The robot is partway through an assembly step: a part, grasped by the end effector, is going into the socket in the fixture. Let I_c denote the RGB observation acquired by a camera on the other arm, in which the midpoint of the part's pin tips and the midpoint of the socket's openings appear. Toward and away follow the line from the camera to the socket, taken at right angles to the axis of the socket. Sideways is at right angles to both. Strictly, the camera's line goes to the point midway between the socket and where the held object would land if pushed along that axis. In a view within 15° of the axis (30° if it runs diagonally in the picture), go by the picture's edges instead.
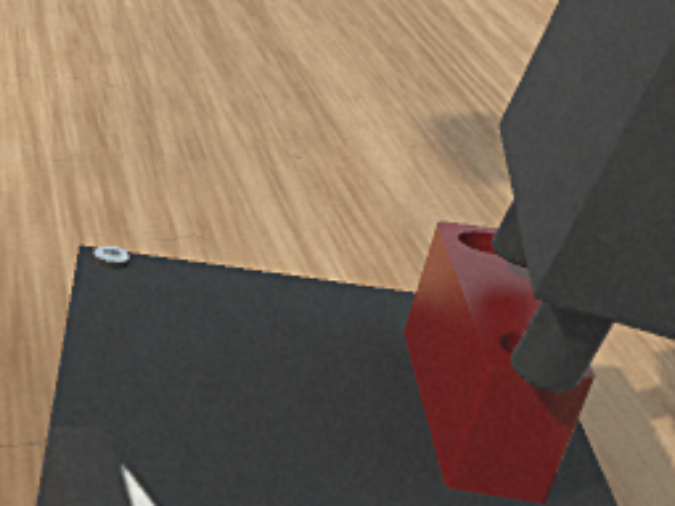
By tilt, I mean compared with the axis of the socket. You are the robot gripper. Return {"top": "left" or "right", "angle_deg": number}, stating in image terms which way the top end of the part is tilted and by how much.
{"top": "right", "angle_deg": 8}

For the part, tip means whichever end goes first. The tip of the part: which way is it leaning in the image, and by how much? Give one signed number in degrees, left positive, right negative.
8°

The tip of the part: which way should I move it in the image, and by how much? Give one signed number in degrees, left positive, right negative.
-8°

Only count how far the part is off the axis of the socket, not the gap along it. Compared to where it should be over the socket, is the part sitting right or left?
right

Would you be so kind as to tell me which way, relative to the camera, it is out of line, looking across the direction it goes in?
Toward the camera

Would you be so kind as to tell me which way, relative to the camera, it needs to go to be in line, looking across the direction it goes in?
Away from the camera

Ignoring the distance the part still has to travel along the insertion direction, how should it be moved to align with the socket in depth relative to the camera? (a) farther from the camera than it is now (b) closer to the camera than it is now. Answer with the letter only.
a

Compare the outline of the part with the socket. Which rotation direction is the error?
Clockwise

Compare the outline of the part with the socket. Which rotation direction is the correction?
Counterclockwise
